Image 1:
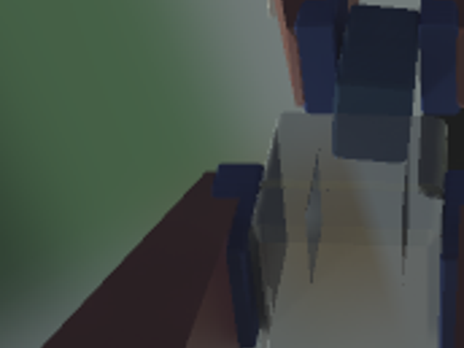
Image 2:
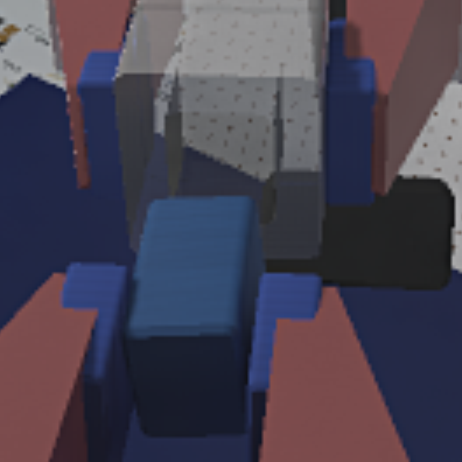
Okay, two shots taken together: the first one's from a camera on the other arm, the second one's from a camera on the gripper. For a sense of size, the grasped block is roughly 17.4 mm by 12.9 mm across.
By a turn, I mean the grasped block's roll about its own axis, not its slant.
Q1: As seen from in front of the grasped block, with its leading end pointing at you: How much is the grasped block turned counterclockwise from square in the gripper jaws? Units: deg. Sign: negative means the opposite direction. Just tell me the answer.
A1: -7
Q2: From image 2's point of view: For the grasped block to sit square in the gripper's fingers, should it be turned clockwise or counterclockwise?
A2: Clockwise
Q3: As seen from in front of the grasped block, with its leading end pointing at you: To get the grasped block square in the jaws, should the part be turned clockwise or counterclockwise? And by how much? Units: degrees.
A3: 7° counterclockwise
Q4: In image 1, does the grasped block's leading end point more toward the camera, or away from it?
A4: Toward
